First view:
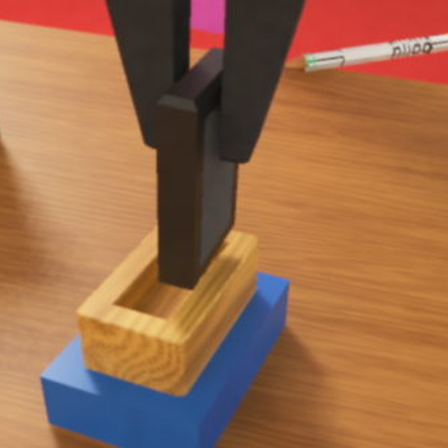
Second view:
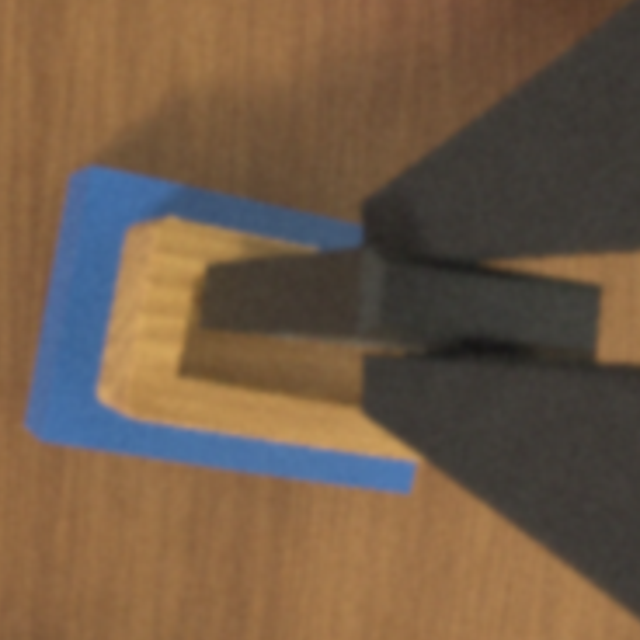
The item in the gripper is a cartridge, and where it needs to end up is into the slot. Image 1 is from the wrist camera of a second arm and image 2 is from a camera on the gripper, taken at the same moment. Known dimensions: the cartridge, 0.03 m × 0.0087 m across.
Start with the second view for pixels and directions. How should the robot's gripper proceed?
Swing the cartridge's back end 2 degrees down in the image, pivoting on its tip. Twist it 4 degrees clockwise, as seen from its back end. Shift the cartridge 5.1 mm down in the image and 3.3 mm farther from the camera. Then slide it straight in.

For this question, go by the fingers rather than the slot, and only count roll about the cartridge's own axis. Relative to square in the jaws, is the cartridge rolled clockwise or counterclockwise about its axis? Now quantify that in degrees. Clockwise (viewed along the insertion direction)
6 degrees clockwise
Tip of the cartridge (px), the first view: (198, 256)
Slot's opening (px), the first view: (174, 271)
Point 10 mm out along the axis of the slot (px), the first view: (173, 237)
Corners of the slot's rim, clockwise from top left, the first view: (180, 231), (227, 243), (168, 318), (115, 303)
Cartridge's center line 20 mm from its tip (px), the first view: (200, 185)
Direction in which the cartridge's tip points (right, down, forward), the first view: [-0.08, 0.74, 0.67]
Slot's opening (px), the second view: (305, 346)
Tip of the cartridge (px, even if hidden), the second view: (299, 308)
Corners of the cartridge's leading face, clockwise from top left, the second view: (210, 275), (387, 299), (383, 339), (205, 319)
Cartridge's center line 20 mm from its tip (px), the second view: (370, 308)
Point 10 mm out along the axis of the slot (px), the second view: (335, 351)
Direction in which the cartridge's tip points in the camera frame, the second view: [-0.24, 0.00, 0.97]
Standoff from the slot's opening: 4.0 mm
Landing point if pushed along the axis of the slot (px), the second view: (288, 307)
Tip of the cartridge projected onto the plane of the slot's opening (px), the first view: (198, 269)
